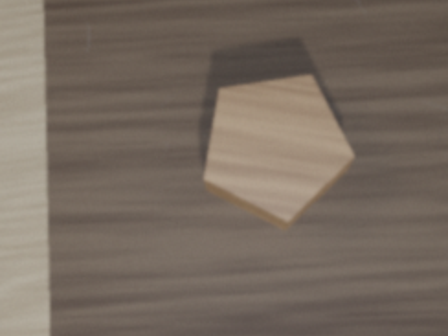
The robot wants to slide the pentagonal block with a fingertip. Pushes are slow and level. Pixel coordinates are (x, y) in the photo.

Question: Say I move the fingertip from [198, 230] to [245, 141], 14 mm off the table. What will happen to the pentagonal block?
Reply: It slides, and turns clockwise by about 20° (seen from above).
